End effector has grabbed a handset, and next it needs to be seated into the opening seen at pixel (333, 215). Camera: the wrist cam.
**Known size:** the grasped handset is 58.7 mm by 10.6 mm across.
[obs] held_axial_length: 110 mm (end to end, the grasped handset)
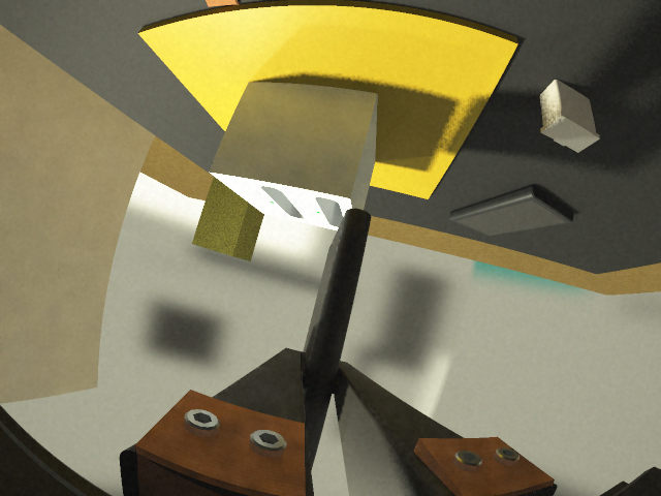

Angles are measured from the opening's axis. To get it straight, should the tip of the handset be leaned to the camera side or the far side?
Lean it 13° to the camera side.
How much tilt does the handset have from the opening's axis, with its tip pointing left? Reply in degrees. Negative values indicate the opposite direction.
1
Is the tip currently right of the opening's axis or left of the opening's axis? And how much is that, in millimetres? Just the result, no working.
right, 9.3 mm
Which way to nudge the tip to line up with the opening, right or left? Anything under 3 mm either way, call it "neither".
left
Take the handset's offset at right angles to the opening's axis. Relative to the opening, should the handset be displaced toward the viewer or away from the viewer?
Away from the viewer
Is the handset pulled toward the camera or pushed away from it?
pulled
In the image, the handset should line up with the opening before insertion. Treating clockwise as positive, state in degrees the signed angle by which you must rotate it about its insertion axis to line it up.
-13°
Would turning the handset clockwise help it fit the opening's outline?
No.
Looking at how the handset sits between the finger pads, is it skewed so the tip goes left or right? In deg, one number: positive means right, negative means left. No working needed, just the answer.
0
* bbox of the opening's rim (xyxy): [315, 197, 346, 228]
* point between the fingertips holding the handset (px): (315, 359)
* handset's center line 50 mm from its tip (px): (322, 336)
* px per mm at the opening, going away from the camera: 0.4
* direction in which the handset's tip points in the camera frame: [0.23, -0.91, 0.33]
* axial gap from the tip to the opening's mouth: 11.1 mm
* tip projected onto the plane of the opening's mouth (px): (352, 213)
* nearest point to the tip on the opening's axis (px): (328, 234)
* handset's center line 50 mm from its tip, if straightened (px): (320, 333)
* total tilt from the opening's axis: 13 degrees
